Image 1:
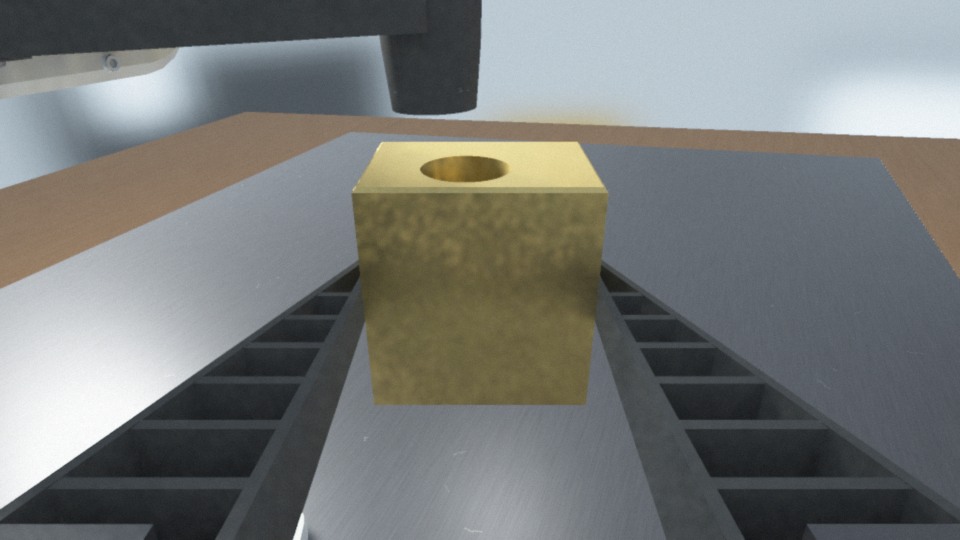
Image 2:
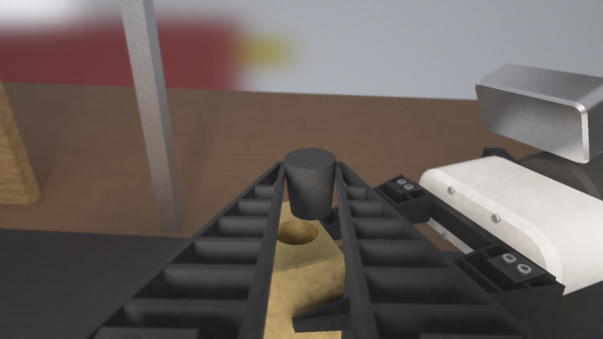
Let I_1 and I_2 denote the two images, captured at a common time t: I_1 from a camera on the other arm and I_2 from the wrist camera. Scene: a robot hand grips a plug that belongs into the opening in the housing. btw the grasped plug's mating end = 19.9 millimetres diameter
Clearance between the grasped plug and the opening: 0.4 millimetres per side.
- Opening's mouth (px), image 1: (465, 168)
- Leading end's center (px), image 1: (434, 107)
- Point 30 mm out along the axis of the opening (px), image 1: (463, 24)
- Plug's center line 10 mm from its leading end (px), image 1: (431, 56)
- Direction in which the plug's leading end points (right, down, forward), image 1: [0.02, 0.90, 0.42]
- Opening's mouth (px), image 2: (296, 231)
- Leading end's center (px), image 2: (310, 209)
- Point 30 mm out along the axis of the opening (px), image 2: (295, 172)
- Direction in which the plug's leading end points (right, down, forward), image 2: [0.02, 0.90, 0.43]
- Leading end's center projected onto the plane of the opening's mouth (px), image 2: (310, 237)
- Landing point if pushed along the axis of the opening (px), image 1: (437, 174)
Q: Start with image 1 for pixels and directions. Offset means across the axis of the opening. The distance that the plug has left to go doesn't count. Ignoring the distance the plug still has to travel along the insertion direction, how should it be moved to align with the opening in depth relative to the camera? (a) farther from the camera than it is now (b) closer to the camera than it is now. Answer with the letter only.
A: a
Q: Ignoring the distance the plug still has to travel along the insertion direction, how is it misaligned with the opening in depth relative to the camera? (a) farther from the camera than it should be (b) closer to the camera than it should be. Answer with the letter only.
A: b
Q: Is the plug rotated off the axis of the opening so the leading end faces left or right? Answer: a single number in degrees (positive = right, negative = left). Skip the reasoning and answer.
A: +1
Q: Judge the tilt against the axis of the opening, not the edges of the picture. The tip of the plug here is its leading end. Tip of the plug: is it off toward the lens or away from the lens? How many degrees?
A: Toward the lens, 2°
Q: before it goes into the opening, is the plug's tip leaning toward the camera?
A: yes
